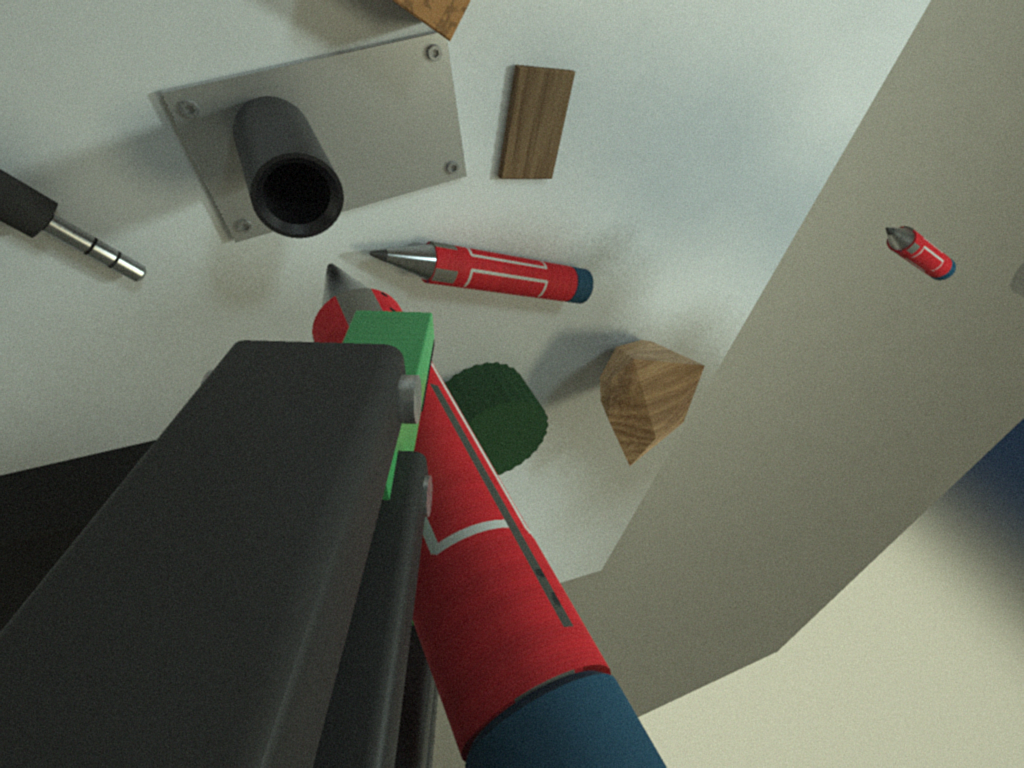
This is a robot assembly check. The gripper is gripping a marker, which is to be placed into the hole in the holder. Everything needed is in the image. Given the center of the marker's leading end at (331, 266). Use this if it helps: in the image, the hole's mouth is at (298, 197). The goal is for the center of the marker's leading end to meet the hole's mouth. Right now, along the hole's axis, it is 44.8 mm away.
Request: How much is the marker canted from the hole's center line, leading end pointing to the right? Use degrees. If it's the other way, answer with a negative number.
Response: -1

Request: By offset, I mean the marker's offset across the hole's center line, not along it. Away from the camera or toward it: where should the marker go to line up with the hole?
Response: Away from it

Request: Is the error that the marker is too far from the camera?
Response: No

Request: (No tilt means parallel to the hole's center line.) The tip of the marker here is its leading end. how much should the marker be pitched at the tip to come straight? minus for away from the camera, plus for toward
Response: +2°

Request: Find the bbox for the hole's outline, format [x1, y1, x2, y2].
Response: [263, 165, 331, 227]

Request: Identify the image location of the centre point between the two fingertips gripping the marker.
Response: (403, 382)

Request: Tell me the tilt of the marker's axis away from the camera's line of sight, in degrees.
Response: 30°

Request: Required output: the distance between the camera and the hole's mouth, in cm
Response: 17.6 cm

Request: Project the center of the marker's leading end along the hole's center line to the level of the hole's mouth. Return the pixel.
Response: (296, 184)
